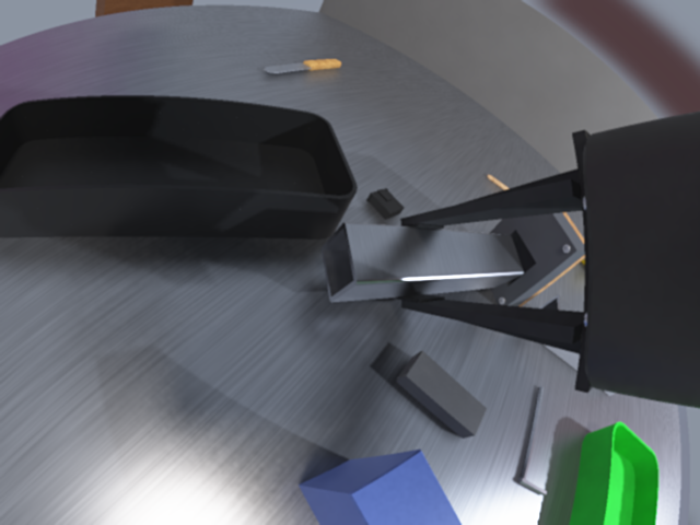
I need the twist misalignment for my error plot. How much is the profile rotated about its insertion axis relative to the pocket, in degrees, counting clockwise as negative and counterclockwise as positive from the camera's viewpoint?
-13°

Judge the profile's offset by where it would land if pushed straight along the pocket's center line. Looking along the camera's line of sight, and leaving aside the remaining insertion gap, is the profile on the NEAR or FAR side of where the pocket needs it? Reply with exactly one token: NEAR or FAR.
FAR

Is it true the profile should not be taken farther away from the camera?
Yes

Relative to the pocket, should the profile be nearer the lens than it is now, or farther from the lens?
Nearer

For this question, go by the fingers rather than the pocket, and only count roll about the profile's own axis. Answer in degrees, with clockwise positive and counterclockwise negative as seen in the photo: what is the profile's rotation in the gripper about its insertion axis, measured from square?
-22°

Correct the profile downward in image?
No

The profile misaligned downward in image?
Yes

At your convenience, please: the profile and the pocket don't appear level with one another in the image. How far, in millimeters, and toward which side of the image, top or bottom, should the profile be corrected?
Toward the top, 2.6 mm
